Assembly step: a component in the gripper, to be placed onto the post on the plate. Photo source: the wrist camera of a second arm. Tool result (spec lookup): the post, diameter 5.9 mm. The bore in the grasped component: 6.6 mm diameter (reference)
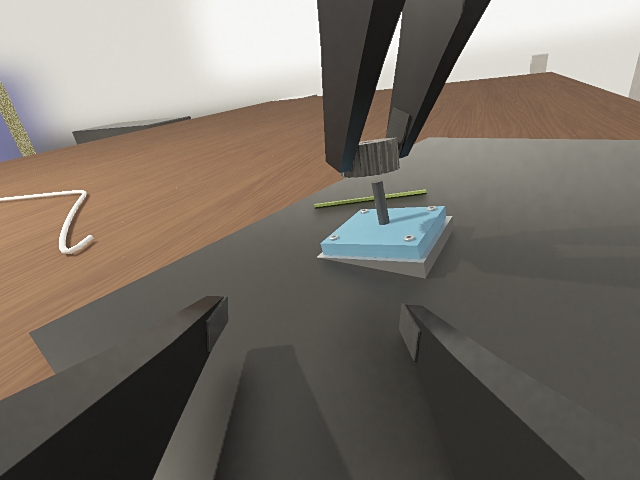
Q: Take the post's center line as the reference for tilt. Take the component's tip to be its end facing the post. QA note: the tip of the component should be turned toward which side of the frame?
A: Right
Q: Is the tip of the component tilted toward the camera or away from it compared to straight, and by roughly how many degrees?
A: Toward the camera, 4°
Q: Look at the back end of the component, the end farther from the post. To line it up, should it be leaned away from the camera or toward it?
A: Toward it
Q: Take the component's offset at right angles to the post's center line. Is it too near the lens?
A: Yes
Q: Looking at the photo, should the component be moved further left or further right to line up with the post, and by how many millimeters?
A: Further right, 2.4 mm
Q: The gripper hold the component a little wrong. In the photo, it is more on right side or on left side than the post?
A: Left side
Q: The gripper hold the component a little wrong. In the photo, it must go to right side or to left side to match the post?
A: Right side
